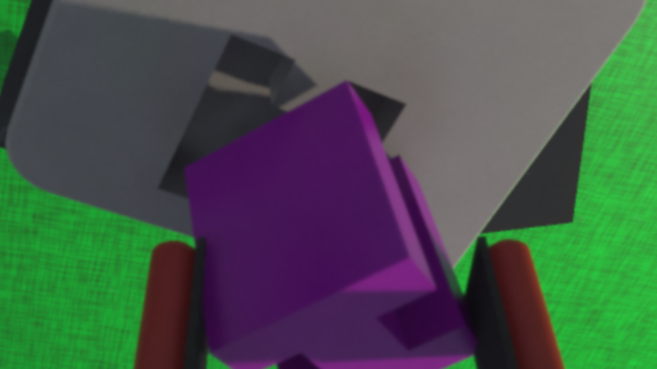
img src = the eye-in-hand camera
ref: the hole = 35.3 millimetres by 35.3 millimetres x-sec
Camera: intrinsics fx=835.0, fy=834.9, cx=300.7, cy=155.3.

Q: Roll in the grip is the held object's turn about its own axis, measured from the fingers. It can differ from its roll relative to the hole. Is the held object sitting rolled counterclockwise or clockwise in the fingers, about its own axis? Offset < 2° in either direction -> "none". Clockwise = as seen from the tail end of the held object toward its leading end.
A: Counterclockwise
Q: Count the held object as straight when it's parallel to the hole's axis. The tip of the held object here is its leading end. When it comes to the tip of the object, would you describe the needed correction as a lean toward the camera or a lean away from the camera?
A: Away
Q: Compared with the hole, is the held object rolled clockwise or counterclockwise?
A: Clockwise
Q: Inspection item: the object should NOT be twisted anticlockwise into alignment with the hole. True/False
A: False
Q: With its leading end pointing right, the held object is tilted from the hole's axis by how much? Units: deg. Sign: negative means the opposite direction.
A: -4
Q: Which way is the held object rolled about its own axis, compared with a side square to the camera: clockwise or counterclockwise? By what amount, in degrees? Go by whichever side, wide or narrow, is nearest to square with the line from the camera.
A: 18° counterclockwise
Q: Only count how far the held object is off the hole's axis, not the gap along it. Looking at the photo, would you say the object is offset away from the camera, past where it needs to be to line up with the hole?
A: Yes
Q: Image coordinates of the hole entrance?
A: (279, 147)
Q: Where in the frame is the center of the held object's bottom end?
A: (307, 175)
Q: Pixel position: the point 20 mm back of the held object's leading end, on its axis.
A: (330, 259)
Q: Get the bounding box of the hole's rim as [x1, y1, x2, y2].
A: [159, 42, 403, 236]
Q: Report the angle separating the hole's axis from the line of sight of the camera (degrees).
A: 33
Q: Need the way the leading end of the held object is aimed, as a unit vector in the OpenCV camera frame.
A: [-0.19, -0.70, 0.69]
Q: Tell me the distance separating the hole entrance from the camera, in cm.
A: 15.7 cm
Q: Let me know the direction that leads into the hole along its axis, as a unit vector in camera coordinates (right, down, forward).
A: [-0.09, -0.55, 0.83]
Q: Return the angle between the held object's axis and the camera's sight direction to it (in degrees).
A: 48
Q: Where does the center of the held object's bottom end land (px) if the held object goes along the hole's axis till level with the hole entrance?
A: (305, 163)
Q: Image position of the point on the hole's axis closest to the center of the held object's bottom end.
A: (281, 159)
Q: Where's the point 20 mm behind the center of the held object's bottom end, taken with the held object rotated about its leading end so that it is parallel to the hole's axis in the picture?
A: (319, 243)
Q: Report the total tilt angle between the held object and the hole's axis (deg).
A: 13
